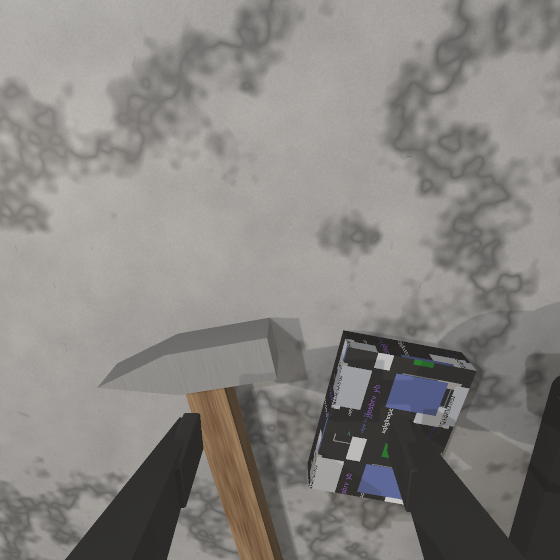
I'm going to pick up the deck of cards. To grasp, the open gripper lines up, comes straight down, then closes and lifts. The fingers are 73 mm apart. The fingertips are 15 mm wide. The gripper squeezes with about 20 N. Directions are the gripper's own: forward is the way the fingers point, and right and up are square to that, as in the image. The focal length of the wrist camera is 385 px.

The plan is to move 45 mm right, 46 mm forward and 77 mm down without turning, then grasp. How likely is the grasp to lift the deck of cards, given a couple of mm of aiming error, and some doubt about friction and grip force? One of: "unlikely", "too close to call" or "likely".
unlikely

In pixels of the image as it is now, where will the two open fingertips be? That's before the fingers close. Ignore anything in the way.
[309, 486] and [439, 488]

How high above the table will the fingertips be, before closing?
4 mm

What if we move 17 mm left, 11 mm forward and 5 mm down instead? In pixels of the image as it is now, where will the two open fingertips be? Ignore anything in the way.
[170, 422] and [341, 424]

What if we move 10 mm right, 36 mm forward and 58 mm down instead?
[244, 473] and [383, 475]

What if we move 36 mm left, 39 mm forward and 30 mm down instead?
[156, 424] and [296, 426]

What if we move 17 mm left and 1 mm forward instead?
[160, 428] and [343, 430]
